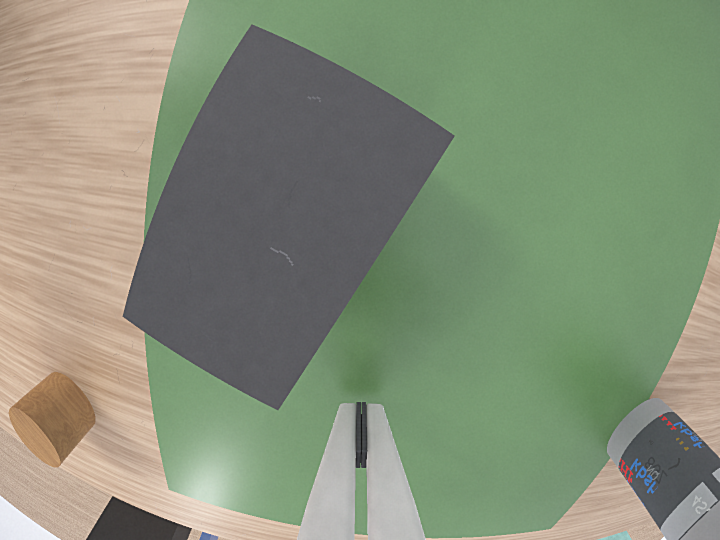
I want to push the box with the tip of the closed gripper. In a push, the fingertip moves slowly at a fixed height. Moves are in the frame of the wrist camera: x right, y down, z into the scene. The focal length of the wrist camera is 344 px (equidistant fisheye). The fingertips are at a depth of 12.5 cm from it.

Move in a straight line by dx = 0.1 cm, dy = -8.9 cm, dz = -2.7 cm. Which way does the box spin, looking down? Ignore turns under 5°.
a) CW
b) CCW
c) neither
b

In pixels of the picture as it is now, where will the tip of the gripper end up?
(363, 152)

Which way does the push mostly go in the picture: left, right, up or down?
up

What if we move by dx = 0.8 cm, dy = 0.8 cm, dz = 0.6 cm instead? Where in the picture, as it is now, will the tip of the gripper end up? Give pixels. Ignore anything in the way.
(379, 421)
